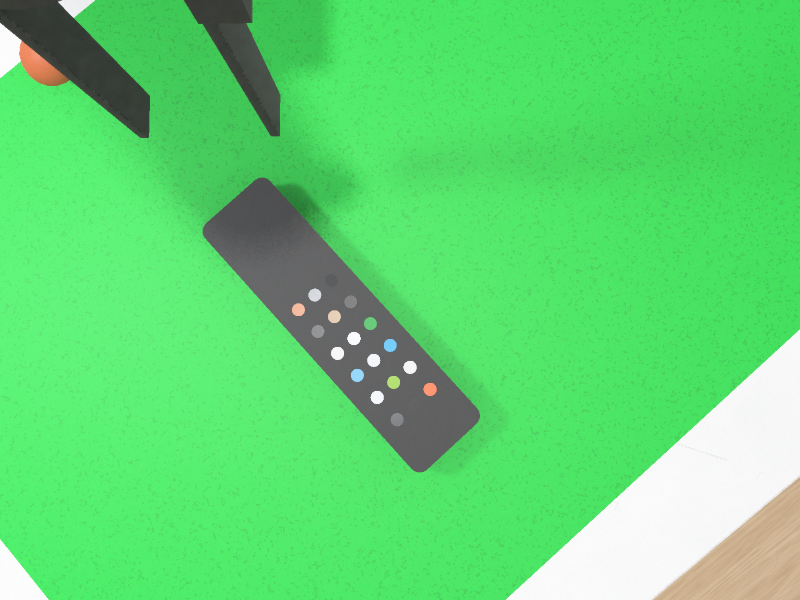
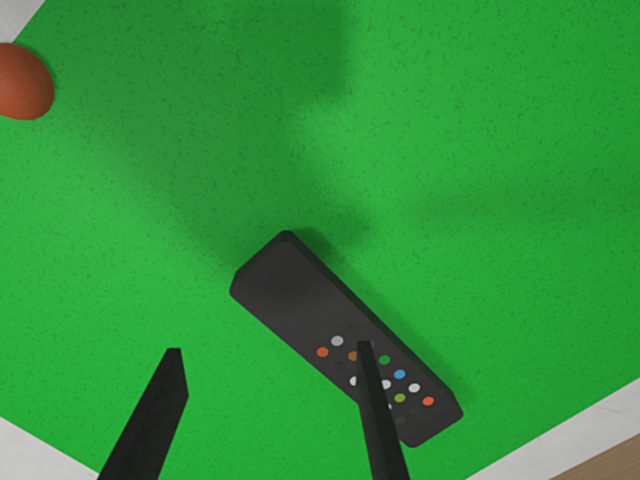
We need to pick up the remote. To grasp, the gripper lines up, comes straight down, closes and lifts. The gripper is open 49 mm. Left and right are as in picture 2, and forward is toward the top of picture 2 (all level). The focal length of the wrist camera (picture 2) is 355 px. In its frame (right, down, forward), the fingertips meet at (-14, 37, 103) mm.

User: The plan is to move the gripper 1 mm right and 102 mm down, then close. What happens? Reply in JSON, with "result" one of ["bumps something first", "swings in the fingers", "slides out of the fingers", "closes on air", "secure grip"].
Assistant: {"result": "slides out of the fingers"}

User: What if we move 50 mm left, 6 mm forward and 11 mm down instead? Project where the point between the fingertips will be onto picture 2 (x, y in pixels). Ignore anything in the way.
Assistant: (110, 333)

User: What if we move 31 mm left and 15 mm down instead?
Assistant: (178, 338)

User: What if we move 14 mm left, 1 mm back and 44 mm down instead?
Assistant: (245, 296)

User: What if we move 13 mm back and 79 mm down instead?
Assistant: (284, 279)
